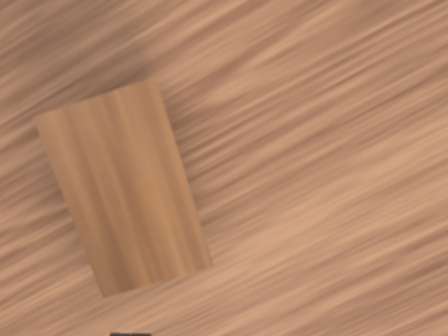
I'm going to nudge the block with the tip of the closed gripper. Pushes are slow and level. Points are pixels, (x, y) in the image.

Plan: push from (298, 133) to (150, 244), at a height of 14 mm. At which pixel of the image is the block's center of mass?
(131, 183)

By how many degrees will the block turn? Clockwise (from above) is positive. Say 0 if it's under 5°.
43
